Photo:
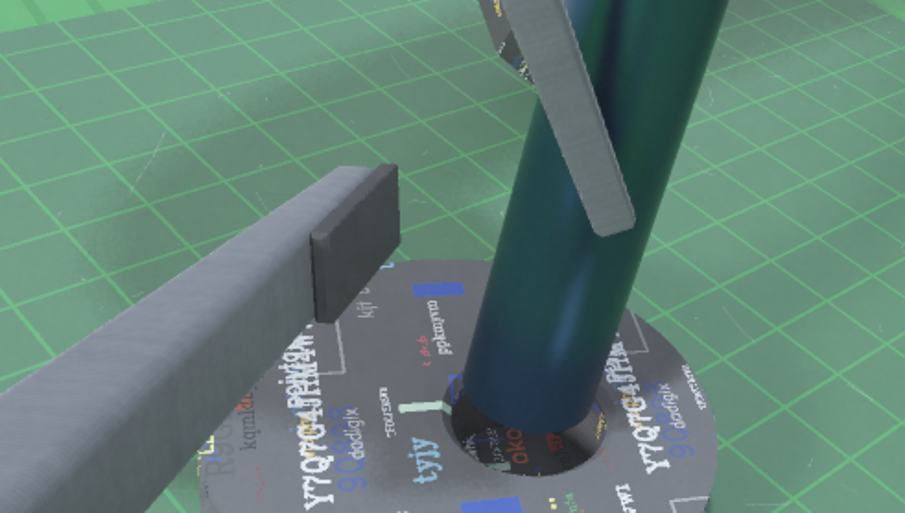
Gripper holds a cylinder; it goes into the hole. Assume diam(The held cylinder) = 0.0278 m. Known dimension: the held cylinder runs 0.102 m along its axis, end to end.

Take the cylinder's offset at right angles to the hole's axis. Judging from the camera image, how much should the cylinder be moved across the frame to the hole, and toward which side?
1.2 mm toward the right

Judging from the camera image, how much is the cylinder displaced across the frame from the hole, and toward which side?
1.2 mm toward the left

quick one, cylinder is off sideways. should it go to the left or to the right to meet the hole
to the right

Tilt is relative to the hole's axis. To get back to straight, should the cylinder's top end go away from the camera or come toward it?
Toward

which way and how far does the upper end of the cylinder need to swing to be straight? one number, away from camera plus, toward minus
-3°

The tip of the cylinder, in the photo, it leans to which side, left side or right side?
left

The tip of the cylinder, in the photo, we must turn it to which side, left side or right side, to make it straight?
right
